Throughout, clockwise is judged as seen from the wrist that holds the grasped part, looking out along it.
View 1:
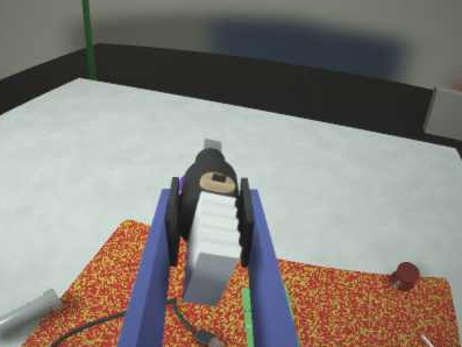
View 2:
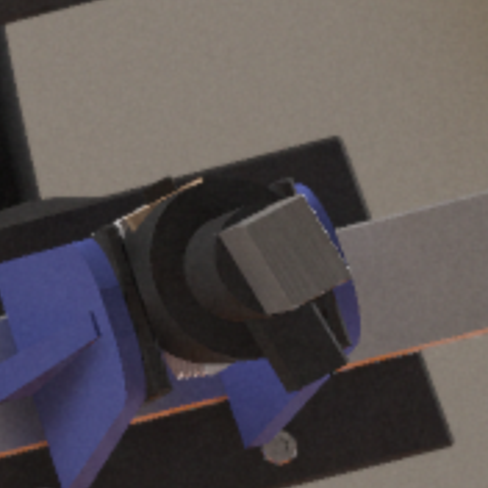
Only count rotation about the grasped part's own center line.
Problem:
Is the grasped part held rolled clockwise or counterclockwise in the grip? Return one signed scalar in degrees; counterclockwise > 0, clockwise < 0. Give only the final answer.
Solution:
-13
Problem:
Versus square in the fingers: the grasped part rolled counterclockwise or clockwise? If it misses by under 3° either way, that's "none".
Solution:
Clockwise
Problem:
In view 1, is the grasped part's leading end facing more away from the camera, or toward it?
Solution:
Away
